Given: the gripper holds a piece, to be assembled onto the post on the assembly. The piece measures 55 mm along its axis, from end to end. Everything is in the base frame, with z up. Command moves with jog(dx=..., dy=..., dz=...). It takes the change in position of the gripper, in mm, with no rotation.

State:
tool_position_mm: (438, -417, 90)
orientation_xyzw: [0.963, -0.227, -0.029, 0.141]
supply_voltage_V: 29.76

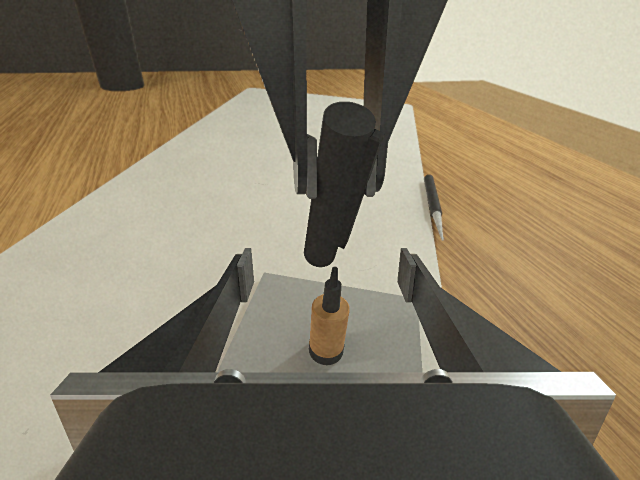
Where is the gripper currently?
(438, -417, 90)
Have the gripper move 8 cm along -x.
jog(dx=-80, dy=0, dz=0)
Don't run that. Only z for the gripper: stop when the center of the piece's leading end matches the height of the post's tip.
jog(dx=0, dy=0, dz=-6)
